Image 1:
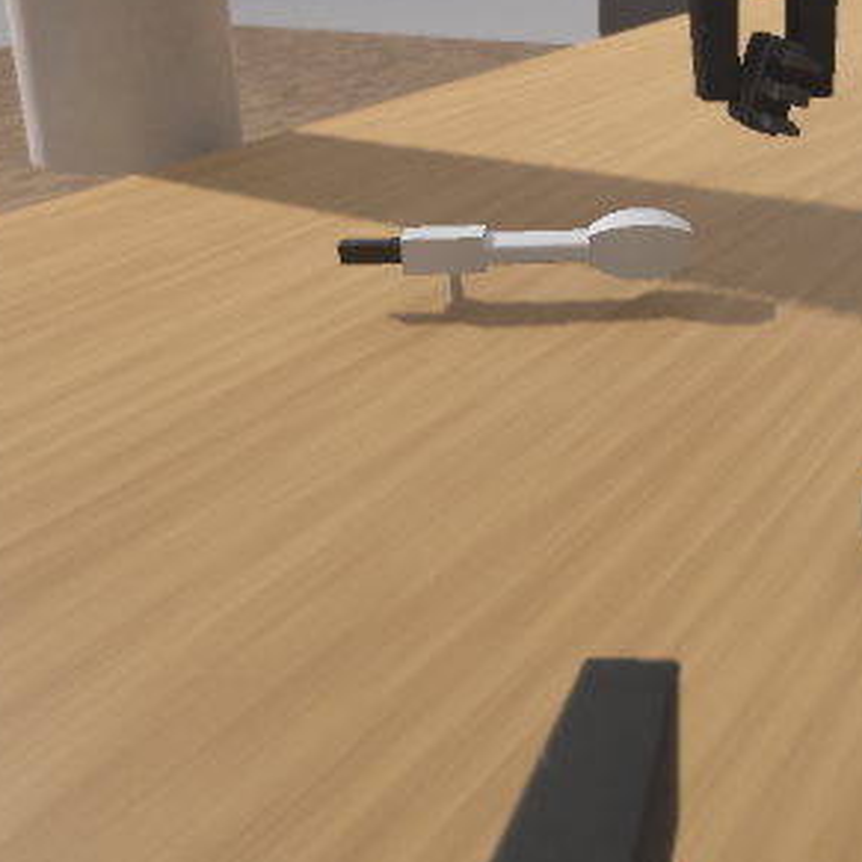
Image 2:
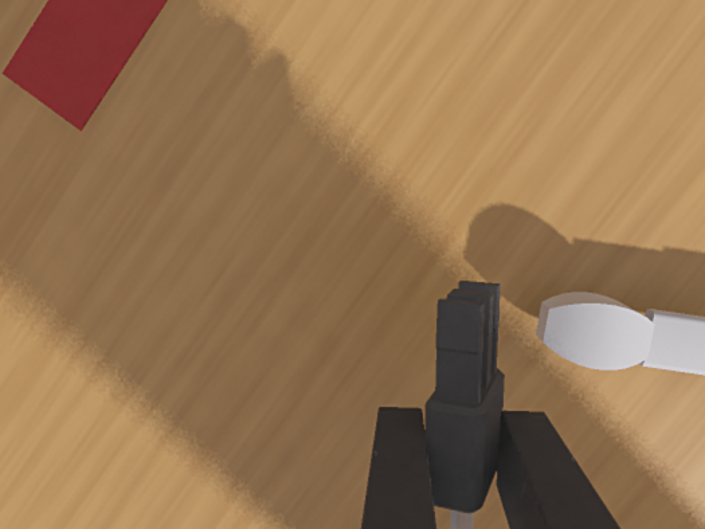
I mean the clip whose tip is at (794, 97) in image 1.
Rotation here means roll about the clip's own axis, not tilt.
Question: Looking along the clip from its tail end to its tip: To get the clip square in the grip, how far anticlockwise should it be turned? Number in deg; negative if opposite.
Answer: -20
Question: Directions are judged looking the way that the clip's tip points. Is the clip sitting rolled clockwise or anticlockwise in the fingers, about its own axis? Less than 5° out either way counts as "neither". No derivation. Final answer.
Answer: Anticlockwise
